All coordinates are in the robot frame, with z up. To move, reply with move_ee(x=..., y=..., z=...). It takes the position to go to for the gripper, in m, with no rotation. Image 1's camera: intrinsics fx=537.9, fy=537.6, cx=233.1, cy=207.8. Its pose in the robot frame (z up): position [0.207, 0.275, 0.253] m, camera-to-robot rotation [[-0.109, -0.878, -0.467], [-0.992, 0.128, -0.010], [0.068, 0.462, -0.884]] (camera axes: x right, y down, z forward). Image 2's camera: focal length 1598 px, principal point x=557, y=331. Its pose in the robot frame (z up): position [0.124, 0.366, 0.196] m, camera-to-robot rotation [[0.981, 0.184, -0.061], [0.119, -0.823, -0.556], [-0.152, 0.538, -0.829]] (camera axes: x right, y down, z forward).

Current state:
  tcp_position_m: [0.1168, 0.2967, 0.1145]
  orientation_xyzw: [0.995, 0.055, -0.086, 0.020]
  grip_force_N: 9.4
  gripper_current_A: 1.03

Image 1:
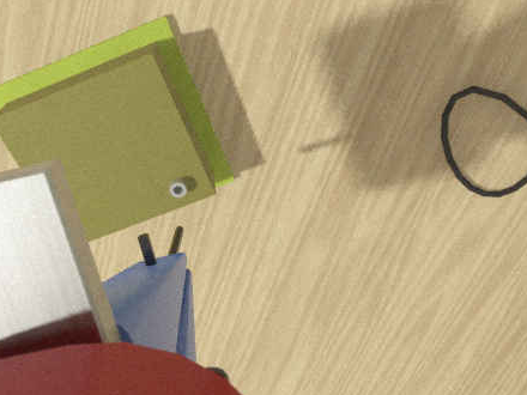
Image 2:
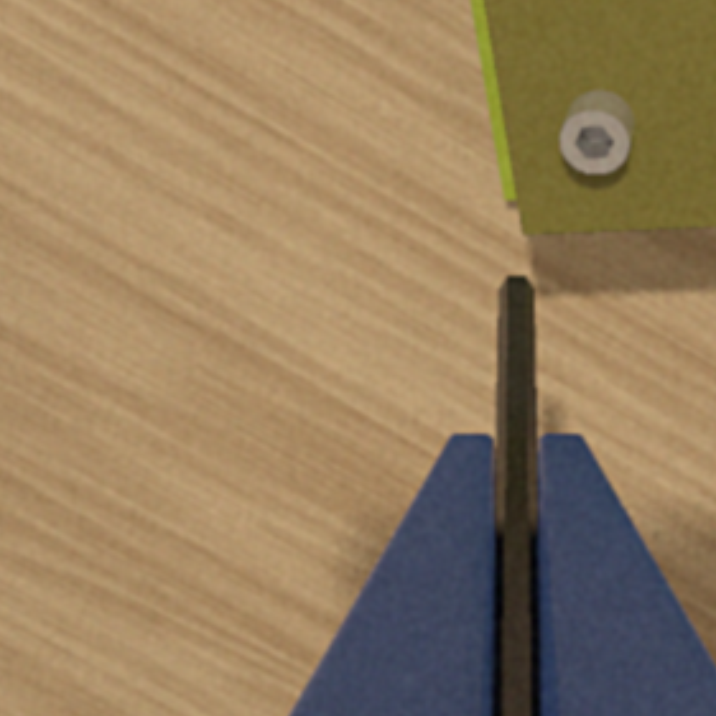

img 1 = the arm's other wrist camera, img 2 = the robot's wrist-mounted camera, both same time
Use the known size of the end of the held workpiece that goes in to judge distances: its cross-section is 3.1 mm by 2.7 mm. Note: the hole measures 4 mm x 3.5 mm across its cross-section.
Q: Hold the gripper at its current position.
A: move_ee(x=0.1168, y=0.2967, z=0.1145)
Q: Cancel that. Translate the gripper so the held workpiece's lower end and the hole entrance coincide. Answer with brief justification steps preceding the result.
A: Now at [0.1168, 0.2967, 0.1145]
Move by [0.0029, 0.0008, -0.0274]
x: 0.1168 + 0.0029 = 0.1197
y: 0.2967 + 0.0008 = 0.2975
z: 0.1145 - 0.0274 = 0.0871
Answer: move_ee(x=0.1197, y=0.2975, z=0.0871)
